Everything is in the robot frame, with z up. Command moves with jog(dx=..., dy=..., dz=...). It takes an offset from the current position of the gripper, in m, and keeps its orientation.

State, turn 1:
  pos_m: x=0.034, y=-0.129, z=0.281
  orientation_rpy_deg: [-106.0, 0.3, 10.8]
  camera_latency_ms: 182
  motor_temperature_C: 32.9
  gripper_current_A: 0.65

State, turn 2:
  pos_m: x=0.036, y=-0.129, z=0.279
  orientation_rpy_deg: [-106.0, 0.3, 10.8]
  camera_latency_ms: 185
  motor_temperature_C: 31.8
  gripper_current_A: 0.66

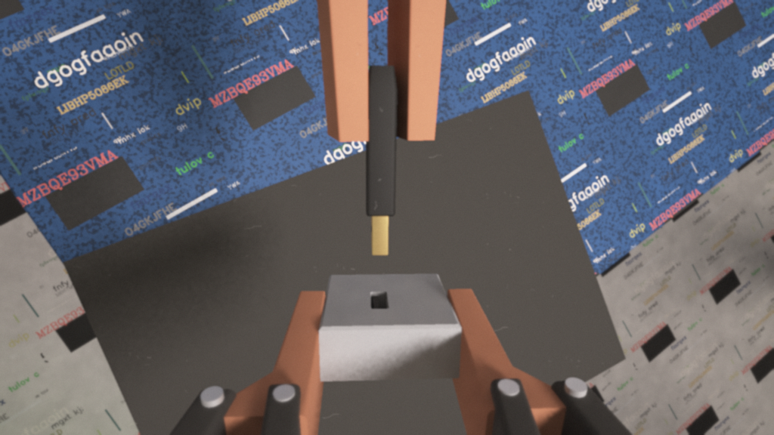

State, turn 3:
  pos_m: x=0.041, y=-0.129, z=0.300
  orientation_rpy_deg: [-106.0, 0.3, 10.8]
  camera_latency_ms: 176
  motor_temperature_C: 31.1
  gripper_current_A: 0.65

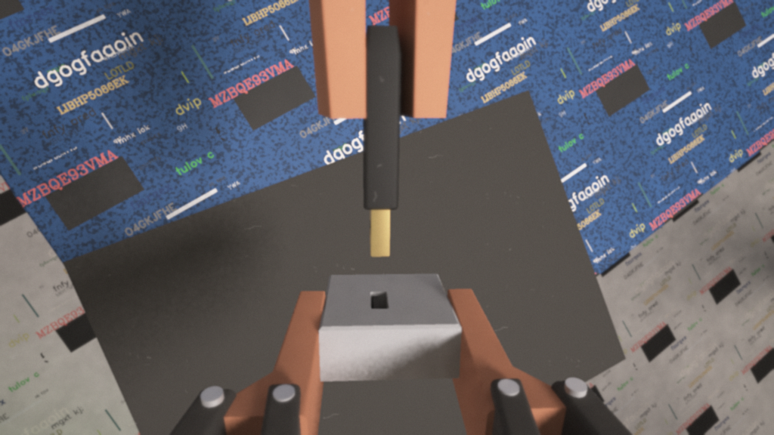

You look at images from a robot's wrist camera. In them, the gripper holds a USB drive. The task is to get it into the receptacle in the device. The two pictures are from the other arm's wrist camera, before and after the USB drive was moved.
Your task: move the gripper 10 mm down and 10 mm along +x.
jog(dx=0.010, dy=0.000, dz=-0.010)

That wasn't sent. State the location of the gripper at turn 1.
x=0.034, y=-0.129, z=0.281

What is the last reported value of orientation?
[-106.0, 0.3, 10.8]
